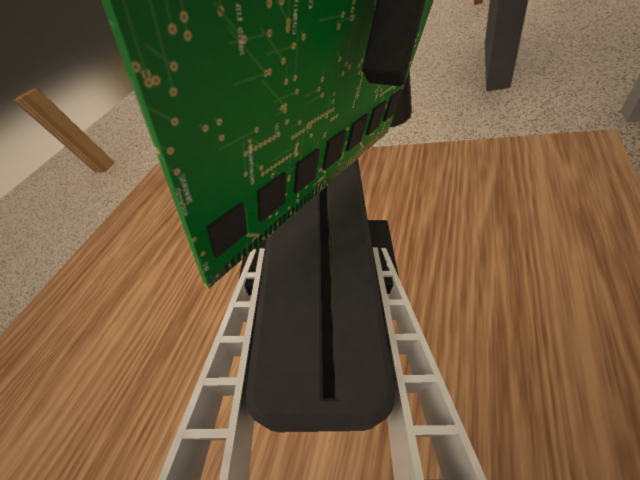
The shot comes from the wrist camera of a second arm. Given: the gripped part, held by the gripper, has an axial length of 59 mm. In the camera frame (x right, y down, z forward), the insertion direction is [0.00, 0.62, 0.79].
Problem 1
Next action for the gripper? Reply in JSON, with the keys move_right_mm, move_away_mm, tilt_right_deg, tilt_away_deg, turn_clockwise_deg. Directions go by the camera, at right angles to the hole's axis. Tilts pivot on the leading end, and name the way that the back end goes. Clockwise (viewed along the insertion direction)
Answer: {"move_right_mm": 0.5, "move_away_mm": -11.5, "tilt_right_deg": -8, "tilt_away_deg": -1, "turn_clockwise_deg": -35}
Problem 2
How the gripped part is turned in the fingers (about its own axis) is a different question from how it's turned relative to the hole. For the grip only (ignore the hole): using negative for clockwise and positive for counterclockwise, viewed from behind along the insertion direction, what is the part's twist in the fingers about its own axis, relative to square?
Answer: -11°
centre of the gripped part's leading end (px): (323, 186)
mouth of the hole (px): (324, 228)
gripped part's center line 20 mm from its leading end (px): (333, 132)
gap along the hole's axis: 9 mm
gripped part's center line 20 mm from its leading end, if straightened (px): (323, 132)
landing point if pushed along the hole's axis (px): (323, 205)
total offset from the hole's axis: 11 mm
